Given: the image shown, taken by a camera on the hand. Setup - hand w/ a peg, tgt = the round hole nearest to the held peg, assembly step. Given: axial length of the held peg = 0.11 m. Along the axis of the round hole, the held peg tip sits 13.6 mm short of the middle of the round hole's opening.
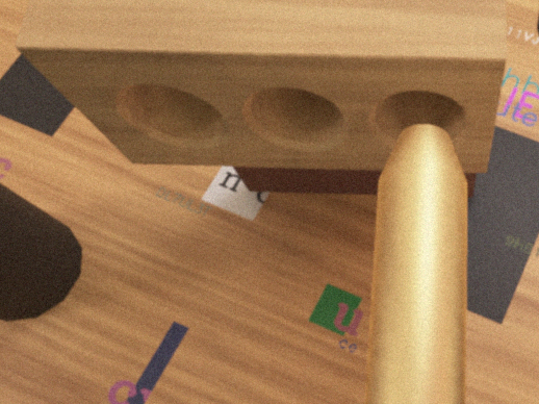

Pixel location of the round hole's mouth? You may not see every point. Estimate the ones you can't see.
(420, 125)
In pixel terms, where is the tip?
(424, 139)
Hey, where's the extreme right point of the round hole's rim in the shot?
(465, 127)
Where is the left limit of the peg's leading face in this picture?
(399, 138)
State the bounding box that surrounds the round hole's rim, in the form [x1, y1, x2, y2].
[374, 95, 465, 150]
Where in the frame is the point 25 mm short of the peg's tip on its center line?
(421, 222)
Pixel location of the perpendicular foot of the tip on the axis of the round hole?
(418, 164)
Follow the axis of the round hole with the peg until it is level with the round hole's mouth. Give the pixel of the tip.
(426, 98)
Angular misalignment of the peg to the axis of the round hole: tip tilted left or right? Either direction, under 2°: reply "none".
none
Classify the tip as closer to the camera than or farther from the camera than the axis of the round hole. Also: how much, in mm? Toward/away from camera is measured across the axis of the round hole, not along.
13 mm closer
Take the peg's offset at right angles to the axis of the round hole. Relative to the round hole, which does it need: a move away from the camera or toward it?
away
